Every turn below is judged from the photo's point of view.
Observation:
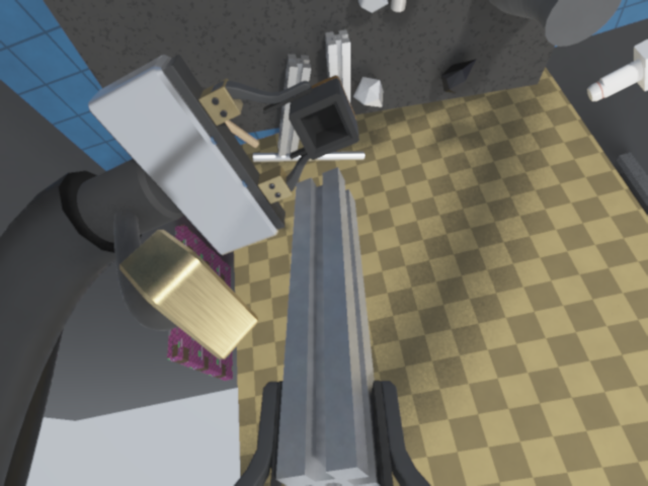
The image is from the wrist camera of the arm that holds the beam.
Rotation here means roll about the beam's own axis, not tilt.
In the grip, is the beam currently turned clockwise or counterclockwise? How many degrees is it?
24.6° counterclockwise

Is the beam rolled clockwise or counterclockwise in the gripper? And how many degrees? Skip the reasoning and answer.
24.6° counterclockwise
